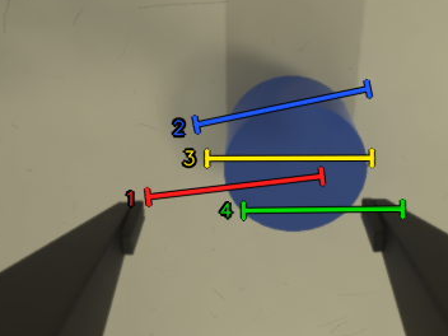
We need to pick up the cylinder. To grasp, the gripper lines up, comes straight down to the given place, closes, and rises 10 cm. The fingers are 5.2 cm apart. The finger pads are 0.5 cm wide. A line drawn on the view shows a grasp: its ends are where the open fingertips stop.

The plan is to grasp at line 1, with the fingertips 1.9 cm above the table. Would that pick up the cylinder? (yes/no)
no
